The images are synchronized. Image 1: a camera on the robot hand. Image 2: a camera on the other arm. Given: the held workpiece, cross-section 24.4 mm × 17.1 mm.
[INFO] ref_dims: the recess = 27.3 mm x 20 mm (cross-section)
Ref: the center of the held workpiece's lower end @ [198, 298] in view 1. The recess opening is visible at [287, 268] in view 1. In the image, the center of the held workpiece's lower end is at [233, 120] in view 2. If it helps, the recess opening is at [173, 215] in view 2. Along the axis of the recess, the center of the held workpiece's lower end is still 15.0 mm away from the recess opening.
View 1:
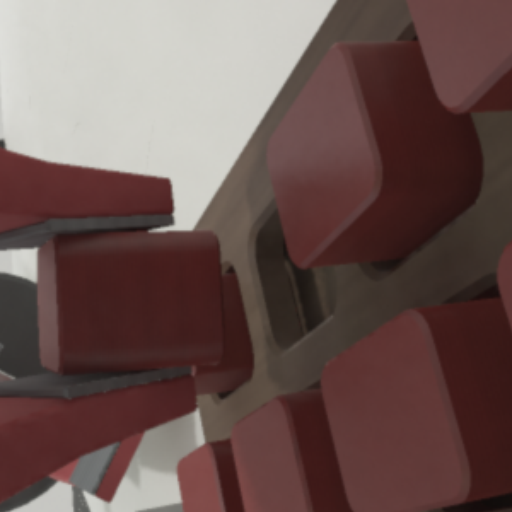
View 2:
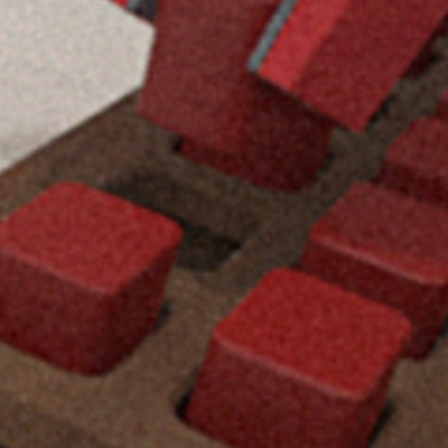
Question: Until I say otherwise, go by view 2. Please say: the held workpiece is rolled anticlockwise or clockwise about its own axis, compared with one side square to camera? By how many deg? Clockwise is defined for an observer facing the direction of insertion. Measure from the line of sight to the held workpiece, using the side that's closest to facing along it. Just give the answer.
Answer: 32° clockwise
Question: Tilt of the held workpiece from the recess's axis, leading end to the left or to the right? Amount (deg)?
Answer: 4° right
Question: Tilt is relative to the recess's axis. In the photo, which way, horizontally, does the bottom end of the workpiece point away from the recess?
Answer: Right
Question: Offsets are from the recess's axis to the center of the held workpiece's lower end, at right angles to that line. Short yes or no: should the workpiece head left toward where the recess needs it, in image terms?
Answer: Yes
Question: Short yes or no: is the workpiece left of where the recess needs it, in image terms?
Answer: No
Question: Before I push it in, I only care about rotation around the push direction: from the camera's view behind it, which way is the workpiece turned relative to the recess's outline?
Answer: Clockwise
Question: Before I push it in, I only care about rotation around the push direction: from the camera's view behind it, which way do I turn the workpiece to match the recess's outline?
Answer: Counterclockwise
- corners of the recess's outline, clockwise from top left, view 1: [304, 165], [340, 304], [271, 358], [245, 240]
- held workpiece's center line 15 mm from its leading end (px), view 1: [88, 303]
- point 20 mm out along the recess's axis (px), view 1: [155, 282]
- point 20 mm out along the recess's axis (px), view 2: [214, 80]
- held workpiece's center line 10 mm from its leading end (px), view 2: [251, 48]
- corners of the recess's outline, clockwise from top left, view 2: [66, 218], [143, 162], [273, 213], [206, 276]
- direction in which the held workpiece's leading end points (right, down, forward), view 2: [-0.12, 0.89, 0.44]
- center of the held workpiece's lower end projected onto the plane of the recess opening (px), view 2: [202, 220]
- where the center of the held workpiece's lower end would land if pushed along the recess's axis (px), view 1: [297, 286]
